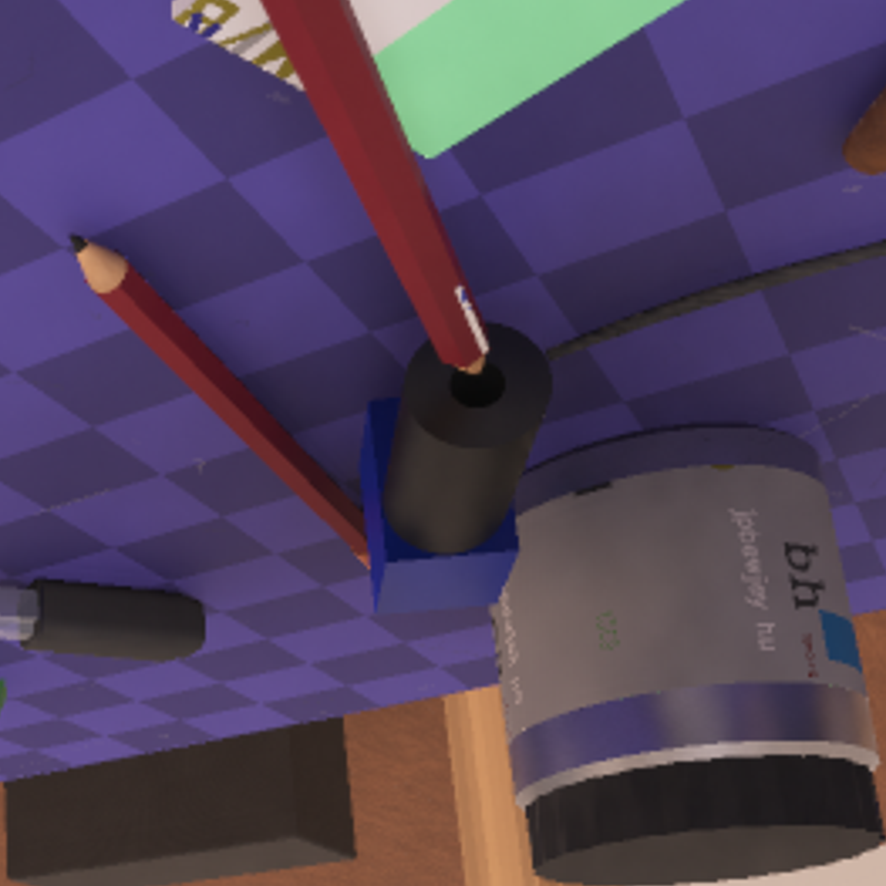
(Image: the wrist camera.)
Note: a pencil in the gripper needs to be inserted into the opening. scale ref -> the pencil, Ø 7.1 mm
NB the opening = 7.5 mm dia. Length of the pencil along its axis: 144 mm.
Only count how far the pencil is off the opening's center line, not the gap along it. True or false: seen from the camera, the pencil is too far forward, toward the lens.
False
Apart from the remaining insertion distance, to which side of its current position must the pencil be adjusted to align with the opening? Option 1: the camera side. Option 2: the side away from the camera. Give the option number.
1
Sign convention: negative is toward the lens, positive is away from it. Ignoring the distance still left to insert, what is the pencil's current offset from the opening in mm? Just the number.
0.9
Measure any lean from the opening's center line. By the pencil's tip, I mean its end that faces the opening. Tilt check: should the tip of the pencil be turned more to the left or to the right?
left
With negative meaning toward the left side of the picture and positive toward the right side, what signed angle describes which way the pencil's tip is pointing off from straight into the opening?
+15°
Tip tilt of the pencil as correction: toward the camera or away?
As correction, the tip should be tilted 9° toward the camera.
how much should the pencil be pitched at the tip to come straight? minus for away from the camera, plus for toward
+9°
